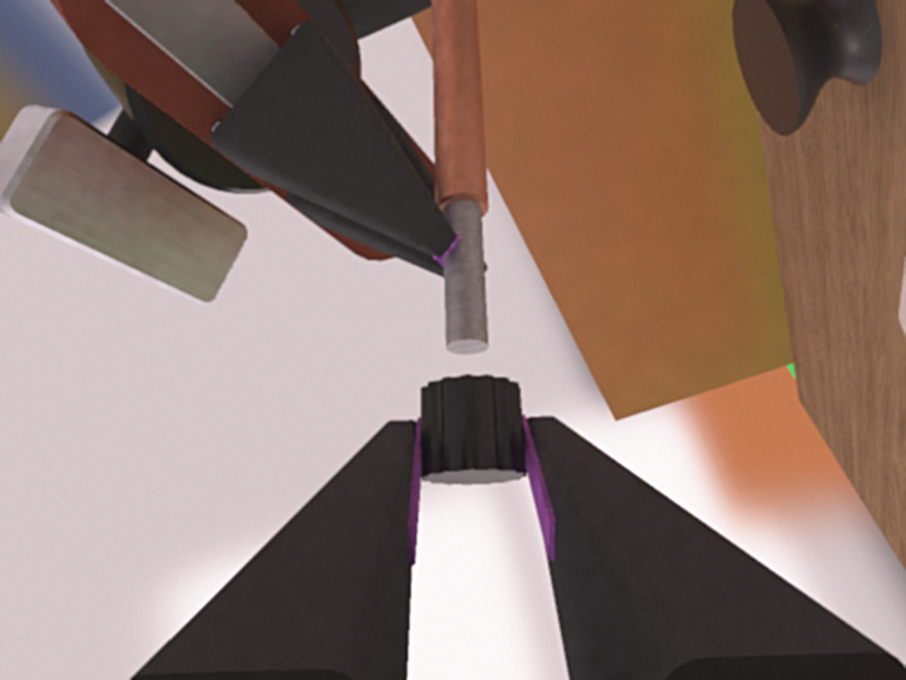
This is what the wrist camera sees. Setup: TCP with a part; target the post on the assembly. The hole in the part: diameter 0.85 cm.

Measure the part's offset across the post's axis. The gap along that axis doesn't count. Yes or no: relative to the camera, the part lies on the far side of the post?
No
